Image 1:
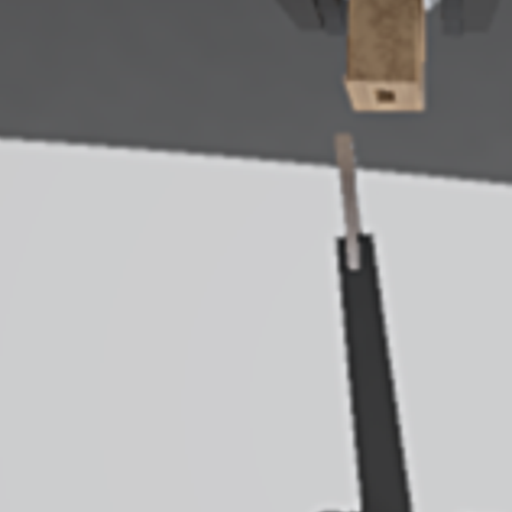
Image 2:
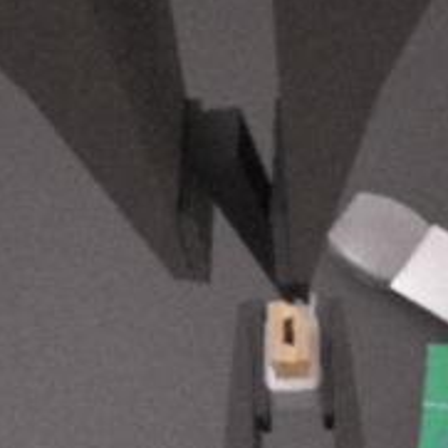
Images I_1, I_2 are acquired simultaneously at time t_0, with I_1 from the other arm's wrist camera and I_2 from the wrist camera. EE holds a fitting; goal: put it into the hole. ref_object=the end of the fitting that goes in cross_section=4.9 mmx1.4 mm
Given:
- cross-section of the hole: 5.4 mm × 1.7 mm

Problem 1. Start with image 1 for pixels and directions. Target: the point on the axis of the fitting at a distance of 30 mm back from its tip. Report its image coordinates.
(383, 476)
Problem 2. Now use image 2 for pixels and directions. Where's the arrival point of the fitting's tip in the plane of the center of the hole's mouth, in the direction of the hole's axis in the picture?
(311, 321)
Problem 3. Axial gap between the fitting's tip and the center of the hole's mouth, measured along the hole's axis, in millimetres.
3.6 mm
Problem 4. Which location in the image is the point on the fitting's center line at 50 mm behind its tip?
(230, 165)
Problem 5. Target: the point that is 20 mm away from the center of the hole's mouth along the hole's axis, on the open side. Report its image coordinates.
(280, 284)
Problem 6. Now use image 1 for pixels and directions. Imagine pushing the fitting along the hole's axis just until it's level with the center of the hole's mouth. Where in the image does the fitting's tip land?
(345, 100)
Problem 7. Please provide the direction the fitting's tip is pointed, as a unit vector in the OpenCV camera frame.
[-0.12, -0.99, 0.03]
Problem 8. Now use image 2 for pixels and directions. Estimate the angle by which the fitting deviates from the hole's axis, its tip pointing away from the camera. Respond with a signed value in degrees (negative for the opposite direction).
-1.5
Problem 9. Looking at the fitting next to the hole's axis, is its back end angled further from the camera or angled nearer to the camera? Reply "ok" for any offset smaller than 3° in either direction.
ok
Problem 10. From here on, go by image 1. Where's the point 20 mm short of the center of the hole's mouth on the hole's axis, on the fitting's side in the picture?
(377, 322)
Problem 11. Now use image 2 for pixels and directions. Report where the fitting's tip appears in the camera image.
(310, 313)
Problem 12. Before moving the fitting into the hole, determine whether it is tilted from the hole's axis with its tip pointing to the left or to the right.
right
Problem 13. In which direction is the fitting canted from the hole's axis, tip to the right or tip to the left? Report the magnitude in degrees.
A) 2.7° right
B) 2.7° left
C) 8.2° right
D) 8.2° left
C
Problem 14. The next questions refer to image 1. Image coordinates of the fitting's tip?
(343, 139)
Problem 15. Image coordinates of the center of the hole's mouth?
(385, 96)
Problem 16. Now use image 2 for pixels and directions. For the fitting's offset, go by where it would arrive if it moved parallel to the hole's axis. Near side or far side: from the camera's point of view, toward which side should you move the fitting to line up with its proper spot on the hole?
Near side
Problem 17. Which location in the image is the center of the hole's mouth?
(288, 331)
